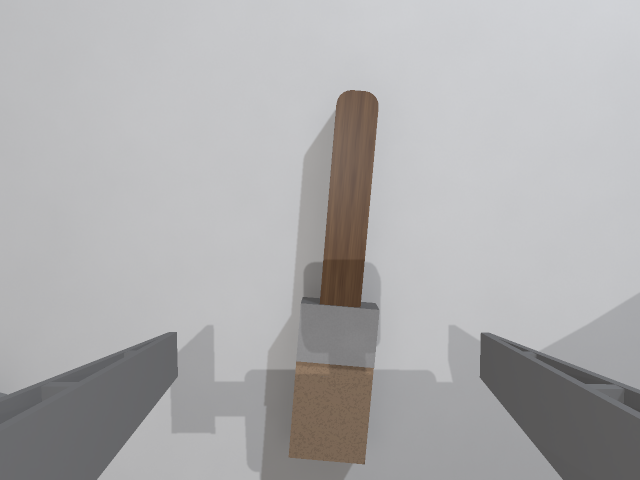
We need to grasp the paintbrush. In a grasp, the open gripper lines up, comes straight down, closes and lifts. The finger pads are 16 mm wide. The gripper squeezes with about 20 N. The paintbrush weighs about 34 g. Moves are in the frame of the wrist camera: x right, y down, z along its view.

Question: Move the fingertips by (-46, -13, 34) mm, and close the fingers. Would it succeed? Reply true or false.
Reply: false

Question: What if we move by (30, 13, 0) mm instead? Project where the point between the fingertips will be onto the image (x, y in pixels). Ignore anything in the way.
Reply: (412, 391)

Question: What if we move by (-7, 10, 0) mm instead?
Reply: (307, 383)

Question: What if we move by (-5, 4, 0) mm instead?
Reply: (315, 367)

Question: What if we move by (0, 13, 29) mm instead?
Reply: (326, 364)

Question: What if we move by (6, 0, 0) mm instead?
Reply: (344, 354)

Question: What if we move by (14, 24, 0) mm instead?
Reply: (368, 420)

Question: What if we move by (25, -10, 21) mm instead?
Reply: (386, 315)
